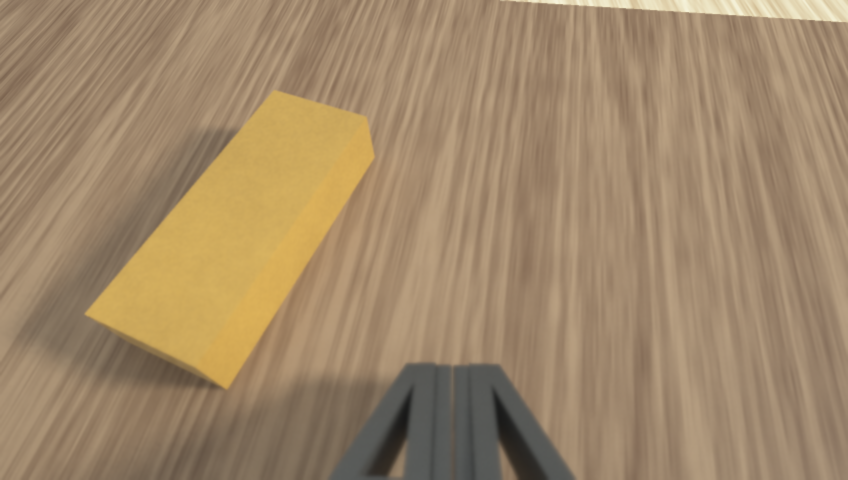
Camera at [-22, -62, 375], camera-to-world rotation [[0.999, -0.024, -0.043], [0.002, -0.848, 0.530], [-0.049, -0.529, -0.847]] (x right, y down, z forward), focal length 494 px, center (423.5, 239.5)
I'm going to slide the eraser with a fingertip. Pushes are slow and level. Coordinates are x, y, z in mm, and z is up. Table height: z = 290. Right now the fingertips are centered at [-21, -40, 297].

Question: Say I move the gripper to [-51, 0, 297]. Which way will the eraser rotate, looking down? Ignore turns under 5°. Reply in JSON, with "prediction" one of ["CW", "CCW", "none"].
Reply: {"prediction": "CCW"}
